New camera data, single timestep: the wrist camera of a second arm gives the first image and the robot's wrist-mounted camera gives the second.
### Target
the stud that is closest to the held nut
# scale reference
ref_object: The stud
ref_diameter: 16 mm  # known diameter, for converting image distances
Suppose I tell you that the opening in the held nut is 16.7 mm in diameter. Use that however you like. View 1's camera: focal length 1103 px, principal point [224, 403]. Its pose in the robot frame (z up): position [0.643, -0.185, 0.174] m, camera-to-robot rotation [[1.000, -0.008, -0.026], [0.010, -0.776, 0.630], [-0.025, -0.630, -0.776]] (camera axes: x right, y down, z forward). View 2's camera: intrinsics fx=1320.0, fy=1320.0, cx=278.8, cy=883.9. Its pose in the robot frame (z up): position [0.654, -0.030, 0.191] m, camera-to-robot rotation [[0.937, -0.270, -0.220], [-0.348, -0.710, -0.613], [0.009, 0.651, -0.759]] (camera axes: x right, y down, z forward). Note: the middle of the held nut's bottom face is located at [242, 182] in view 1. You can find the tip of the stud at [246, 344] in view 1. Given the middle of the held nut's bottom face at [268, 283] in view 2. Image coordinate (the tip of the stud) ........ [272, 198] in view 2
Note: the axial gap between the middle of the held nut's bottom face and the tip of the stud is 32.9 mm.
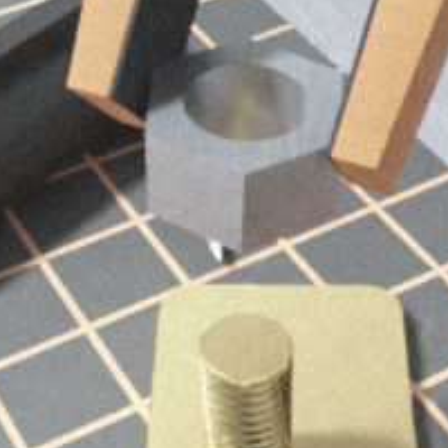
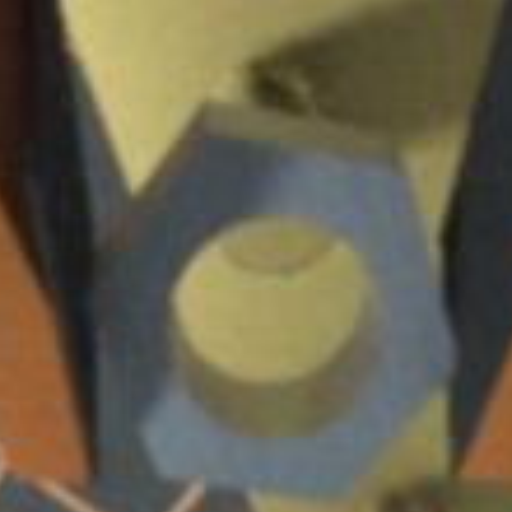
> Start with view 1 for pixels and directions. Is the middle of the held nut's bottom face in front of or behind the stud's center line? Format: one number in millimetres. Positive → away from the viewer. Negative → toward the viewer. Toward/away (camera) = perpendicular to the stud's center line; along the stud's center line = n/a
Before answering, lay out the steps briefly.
View 1: leading end at [242, 182], stud at [246, 344]
View 2: leading end at [268, 283], stud at [272, 198]
Let g be the gap along the axis, d the offset away from view 1's camera, and s the offset to the right in view 1
s ≈ -0.1 mm
In view 1 it looks 22.9 mm out along the axis: 0.67 g + 0.74 d = 22.9
In view 2 it looks 6.5 mm out along the axis: 0.23 g - 0.92 d - 0.33 s = 6.5
Solving: g = 32.9 mm, d = 1.2 mm
Final answer: 1.2
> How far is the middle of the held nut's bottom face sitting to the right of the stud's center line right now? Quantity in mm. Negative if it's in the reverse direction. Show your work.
Leading end at [242, 182], stud at [246, 344]
Gap along the axis ≈ 32.9 mm
Pushed straight on, it lands at [245, 339]
Its miss has a component of 0.8 px to the left
Scale that way ≈ 6.1 px/mm
Offset = 0.8 / 6.1 = 0.1 mm
Final answer: -0.1
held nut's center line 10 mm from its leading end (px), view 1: [245, 123]
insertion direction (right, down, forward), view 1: [0.03, 0.63, 0.78]
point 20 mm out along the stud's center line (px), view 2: [273, 253]
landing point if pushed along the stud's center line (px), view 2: [267, 187]
